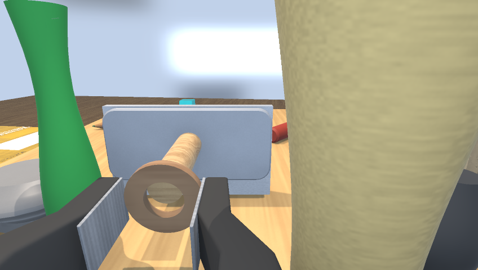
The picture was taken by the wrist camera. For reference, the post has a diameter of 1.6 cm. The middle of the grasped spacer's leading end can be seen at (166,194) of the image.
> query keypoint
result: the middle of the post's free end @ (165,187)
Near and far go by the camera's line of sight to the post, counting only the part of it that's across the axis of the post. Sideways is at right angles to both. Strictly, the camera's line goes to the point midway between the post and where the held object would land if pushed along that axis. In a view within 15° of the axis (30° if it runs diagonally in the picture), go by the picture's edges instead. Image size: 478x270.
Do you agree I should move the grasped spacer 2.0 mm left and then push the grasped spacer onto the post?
No. Tilt the grasped spacer's rear end 2° towards the camera, pivoting on its leading end. Then make that move, and guide it straight on.
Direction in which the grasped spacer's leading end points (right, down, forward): [0.00, -0.33, 0.95]
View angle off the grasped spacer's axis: 35°
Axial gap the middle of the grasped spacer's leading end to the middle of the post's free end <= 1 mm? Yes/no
No
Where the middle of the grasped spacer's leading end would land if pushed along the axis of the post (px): (169,189)
